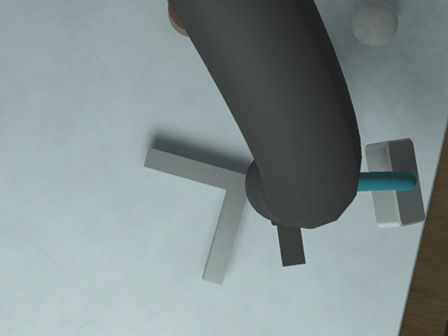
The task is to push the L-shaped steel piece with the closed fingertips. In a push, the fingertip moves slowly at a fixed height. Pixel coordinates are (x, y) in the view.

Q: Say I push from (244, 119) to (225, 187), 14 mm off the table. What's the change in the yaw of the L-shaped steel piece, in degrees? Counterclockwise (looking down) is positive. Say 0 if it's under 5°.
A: -10
